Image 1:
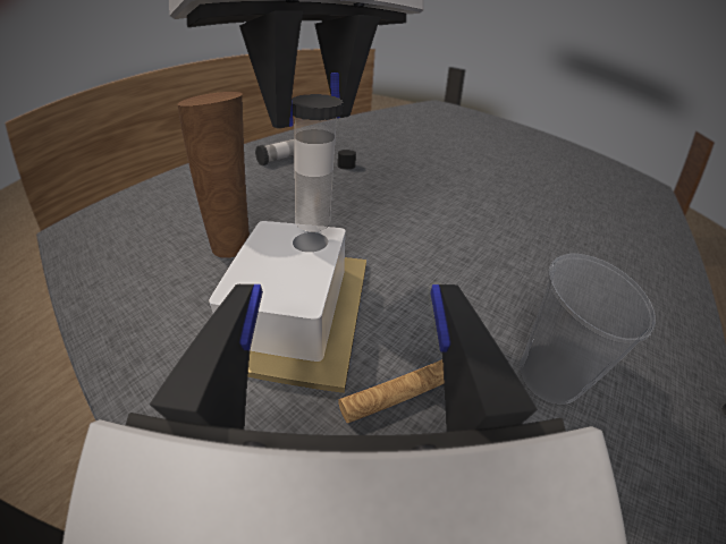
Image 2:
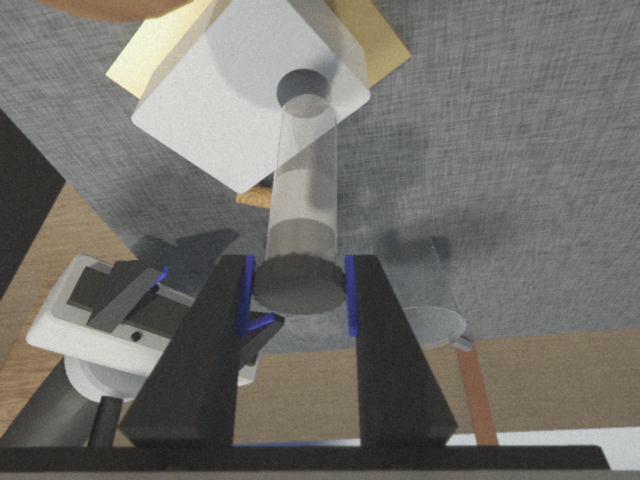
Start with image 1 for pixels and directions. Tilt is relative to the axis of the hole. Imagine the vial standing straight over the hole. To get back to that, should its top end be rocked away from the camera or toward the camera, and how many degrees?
Away from the camera, 5 degrees.

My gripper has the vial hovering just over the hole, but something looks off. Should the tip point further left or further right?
Further right.

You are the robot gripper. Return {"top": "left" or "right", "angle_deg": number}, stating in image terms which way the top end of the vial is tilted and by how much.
{"top": "right", "angle_deg": 2}

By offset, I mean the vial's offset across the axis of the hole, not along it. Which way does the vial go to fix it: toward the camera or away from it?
Toward the camera, 1 mm.

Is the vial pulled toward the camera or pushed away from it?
pushed

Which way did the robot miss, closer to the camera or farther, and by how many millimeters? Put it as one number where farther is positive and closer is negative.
+1 mm

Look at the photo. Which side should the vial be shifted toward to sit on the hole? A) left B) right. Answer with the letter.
A
